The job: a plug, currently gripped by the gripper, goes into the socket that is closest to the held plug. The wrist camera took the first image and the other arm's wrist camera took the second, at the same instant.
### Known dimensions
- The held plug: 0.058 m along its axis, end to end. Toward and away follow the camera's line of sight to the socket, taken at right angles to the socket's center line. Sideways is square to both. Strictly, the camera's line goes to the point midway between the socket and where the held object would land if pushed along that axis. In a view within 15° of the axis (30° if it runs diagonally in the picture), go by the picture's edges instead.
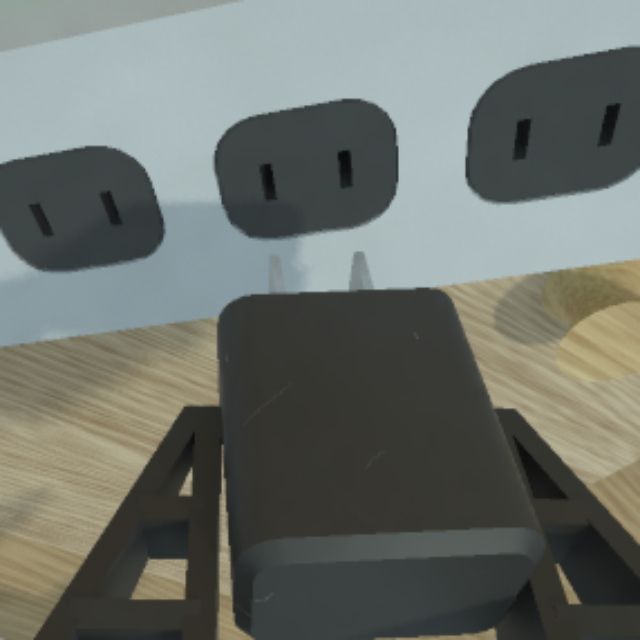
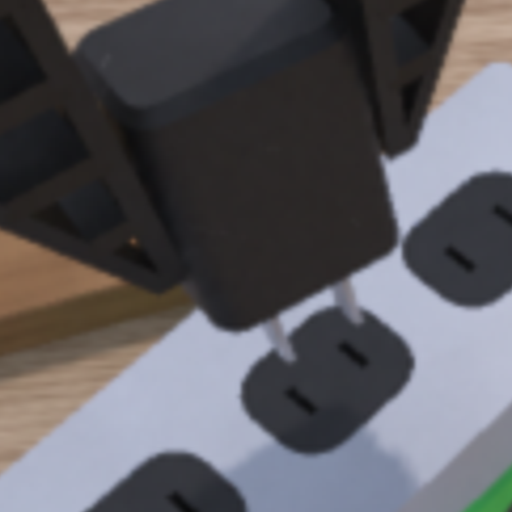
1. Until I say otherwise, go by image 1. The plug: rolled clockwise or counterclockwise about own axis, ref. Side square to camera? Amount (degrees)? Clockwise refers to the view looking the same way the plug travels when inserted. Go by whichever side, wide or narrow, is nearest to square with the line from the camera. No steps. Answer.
15° clockwise
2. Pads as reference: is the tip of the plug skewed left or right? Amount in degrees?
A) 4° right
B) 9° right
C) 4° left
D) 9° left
C
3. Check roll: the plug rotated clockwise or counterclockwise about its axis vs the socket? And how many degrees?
11° clockwise
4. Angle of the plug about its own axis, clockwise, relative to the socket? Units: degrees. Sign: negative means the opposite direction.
+11
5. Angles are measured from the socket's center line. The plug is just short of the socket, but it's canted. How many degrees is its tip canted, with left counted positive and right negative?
+5°
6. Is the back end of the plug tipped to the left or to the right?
right
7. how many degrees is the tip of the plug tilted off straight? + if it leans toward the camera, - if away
-5°
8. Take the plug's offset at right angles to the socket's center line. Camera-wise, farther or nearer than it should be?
Farther
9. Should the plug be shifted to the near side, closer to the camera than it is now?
Yes
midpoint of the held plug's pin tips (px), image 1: [314, 269]
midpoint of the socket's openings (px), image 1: [306, 176]
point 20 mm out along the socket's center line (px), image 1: [312, 258]
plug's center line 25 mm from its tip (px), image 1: [338, 382]
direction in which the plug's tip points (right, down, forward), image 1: [-0.05, -0.78, 0.63]
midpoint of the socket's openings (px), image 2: [327, 377]
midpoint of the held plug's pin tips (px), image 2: [316, 331]
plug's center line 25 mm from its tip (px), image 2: [276, 221]
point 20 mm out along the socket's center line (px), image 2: [299, 315]
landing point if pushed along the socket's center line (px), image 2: [341, 388]
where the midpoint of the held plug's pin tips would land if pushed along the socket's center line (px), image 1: [309, 193]
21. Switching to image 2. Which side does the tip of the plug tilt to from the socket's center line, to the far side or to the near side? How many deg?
6° to the near side
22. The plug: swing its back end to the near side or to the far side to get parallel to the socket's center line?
near side
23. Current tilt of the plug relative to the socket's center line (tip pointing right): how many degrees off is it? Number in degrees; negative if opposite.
-3
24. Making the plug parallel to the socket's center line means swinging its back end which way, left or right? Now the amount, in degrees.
3° left
